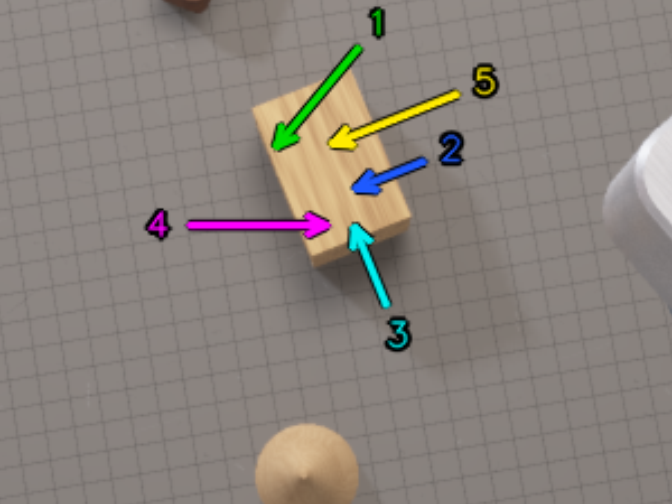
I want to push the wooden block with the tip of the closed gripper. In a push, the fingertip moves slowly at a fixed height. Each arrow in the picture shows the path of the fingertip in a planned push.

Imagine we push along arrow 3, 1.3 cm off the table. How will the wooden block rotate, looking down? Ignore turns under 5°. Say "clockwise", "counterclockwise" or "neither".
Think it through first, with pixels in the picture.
The push goes from (386, 304) to (354, 227).
In the picture, it goes mostly up.
The center of mass is at (331, 170).
The push's line passes through the center of mass.
Pushing up, through the center of mass, slides it with almost no turn.
Answer: neither
